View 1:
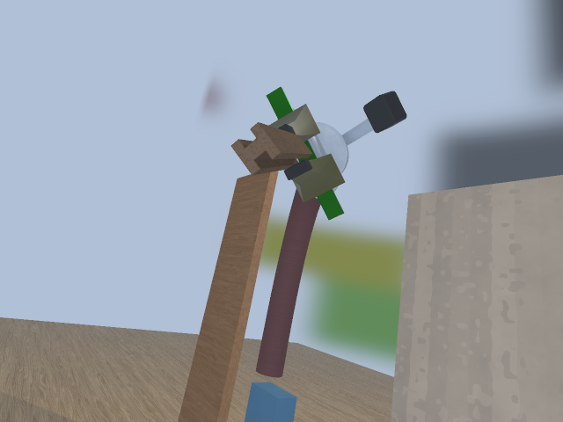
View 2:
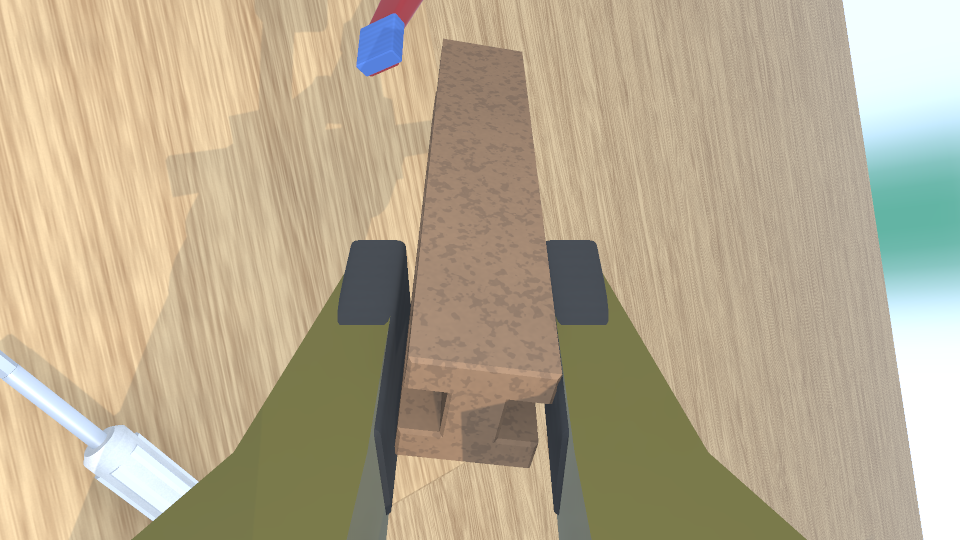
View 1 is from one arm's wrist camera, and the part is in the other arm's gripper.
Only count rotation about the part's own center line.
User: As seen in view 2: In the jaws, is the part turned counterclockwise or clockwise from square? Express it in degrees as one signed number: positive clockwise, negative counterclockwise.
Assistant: 10
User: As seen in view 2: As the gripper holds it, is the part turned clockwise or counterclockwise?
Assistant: clockwise
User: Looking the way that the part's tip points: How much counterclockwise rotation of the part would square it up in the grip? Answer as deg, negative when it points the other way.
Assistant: 10
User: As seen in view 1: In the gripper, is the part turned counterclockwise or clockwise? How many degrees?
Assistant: counterclockwise, 10°
